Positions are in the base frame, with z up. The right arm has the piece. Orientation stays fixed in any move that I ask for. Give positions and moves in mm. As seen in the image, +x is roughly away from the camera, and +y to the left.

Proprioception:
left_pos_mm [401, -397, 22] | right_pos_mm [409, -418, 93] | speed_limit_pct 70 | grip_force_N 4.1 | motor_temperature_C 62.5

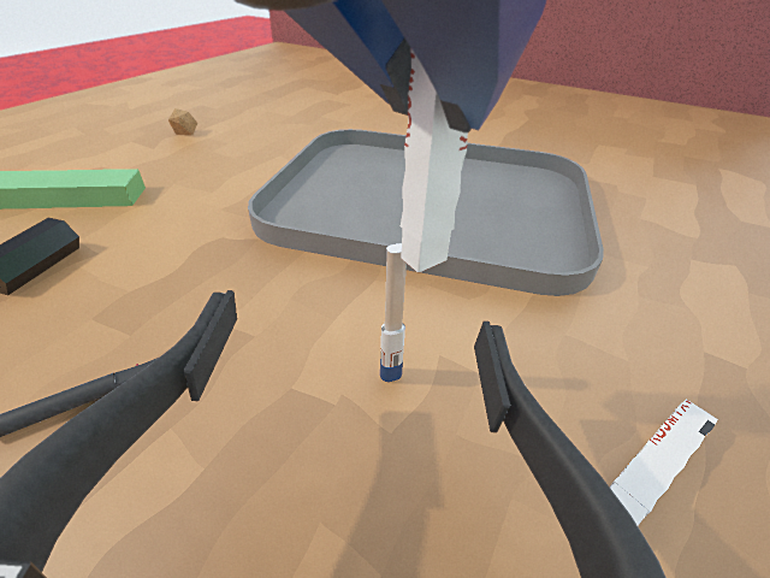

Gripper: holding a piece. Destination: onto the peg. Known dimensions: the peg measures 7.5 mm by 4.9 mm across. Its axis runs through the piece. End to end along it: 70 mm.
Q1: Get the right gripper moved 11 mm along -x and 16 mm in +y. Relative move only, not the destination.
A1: [-11, 16, 0]

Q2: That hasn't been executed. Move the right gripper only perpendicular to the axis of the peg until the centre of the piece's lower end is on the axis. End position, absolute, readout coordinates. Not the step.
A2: [418, -409, 93]

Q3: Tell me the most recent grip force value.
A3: 4.1 N
